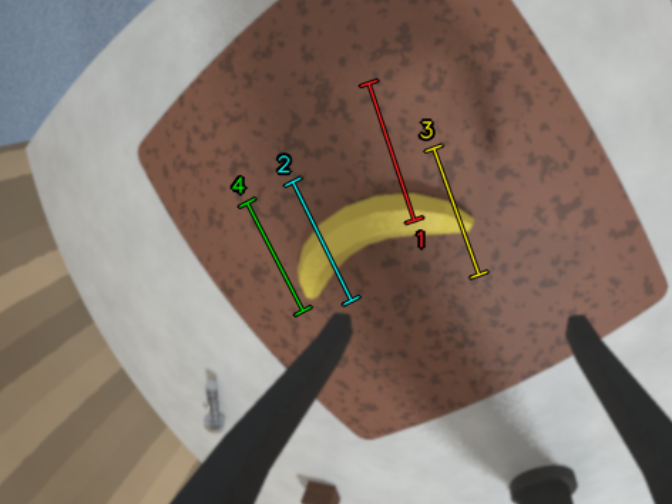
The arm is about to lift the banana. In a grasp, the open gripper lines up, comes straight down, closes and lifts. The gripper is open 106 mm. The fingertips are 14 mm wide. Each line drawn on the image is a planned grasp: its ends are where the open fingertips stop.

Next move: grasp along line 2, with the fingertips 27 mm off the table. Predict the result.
It slips out of the fingers as they lift.
